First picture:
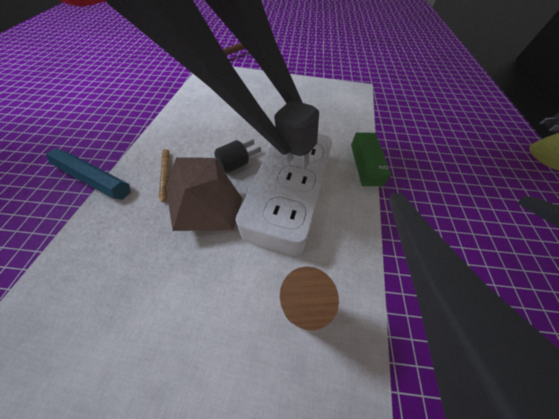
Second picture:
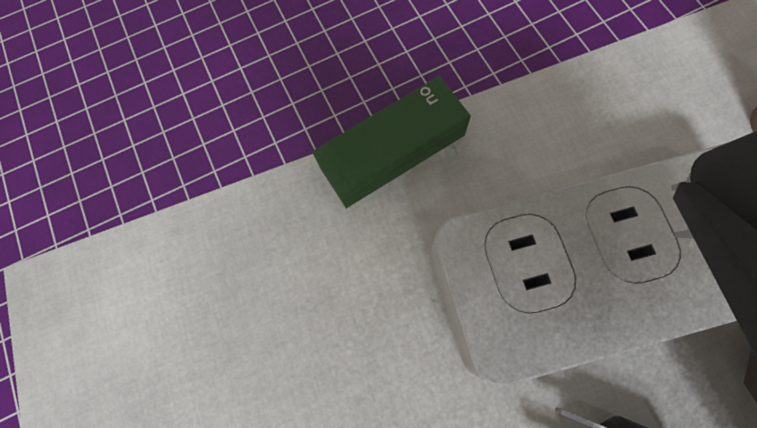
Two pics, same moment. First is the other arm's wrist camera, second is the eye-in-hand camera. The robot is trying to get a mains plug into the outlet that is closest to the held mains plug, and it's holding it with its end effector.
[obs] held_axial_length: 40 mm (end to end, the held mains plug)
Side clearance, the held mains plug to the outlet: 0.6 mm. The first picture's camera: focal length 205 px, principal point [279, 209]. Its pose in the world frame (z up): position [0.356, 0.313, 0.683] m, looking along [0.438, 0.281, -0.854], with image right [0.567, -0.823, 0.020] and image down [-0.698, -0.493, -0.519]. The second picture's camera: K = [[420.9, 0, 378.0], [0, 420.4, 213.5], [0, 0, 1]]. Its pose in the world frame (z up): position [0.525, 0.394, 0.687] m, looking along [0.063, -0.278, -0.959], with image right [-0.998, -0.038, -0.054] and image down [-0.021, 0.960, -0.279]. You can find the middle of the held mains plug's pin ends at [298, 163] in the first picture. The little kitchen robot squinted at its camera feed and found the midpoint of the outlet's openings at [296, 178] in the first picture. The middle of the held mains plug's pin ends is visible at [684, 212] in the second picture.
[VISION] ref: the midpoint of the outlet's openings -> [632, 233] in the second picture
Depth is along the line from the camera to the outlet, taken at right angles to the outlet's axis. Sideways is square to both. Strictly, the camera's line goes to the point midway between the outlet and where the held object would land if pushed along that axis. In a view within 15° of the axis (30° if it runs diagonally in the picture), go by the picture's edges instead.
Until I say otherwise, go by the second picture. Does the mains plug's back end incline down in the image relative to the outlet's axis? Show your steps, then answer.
Leading end at [684, 212]
20 mm back along its center line: [746, 197]
If it were straight, that would be at [742, 186]
The difference has a component of 11.9 px down in the image
At about 4.83 px/mm, that's 11.9 / 4.83 = 2.5 mm
Its back end leans asin(2.5 / 20) = 7° that way, so its leading end points up in the image
Answer: Yes

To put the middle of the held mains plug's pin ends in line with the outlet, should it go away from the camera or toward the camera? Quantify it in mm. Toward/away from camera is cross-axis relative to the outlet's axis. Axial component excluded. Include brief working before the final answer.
The second picture: leading end at [684, 212], outlet at [632, 233]
The first picture: leading end at [298, 163], outlet at [296, 178]
Let g be the gap along the axis, d the offset away from the second picture's camera, and s the offset downward in the second picture
s ≈ 0.4 mm
In the second picture it looks 13.2 mm out along the axis: 0.51 g + 0.86 d = 13.2
In the first picture it looks 10.2 mm out along the axis: 0.65 g - 0.76 d + 0.01 s = 10.2
Solving: g = 19.9 mm, d = 3.6 mm
Answer: Toward, 3.6 mm

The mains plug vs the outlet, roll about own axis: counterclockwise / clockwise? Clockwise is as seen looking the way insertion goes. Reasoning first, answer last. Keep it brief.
Across its leading end, its midline runs from [682, 186] to [686, 238]
Matched to the outlet, that would run from [674, 187] to [694, 237]
So it's rolled about 18° clockwise
Answer: Clockwise

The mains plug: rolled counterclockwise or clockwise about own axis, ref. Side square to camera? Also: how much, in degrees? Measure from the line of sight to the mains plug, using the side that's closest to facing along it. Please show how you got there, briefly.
Across its leading end, its midline runs from [682, 186] to [686, 238]
Square to the camera, that would run from [675, 186] to [693, 237]
So it's rolled about 16° clockwise
Answer: Clockwise, 16°
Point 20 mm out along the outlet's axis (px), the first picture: [299, 160]
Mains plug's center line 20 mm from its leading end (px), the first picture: [297, 140]
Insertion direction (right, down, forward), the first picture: [-0.02, 0.52, 0.85]
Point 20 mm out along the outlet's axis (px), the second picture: [672, 215]
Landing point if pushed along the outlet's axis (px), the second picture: [643, 230]
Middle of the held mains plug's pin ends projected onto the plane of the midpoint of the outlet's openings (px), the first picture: [295, 181]

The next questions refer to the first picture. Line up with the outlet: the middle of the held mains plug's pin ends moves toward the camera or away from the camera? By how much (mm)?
Away, 3.5 mm

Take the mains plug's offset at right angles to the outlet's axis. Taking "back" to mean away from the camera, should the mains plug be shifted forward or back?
back
